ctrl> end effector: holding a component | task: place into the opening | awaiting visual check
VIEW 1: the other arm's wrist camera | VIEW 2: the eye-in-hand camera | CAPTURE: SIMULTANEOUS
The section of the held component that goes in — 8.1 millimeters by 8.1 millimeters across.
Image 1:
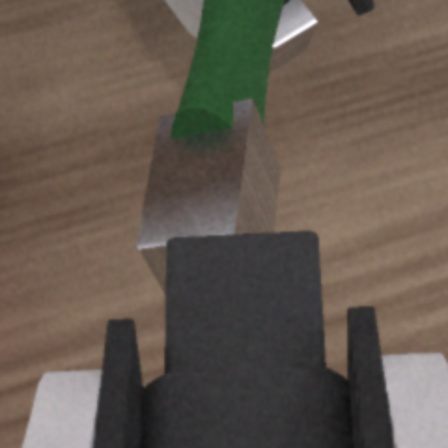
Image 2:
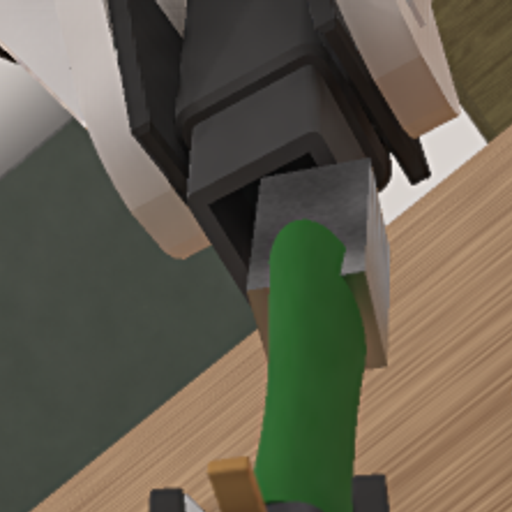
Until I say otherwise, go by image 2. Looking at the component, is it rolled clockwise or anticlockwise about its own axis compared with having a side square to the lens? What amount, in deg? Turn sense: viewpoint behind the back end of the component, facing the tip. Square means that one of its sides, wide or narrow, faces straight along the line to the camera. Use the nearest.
Anticlockwise, 16 degrees
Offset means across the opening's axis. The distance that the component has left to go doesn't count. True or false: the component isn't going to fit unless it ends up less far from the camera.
False
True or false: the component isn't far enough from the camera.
True
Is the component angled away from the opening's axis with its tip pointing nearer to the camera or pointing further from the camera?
Nearer
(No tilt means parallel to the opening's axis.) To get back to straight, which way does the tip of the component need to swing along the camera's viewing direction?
Away from the camera
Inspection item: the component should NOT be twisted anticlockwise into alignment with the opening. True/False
False
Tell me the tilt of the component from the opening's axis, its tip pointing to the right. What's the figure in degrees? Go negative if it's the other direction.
+4
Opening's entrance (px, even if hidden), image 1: (245, 279)
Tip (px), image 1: (202, 274)
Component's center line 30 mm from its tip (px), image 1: (239, 17)
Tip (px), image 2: (326, 212)
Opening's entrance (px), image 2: (285, 225)
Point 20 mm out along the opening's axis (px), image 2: (288, 366)
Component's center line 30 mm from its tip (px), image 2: (306, 484)
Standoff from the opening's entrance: 0.8 mm
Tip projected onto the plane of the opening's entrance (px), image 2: (326, 207)
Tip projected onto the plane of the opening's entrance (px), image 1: (202, 282)
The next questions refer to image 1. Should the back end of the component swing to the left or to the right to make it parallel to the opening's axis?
Left
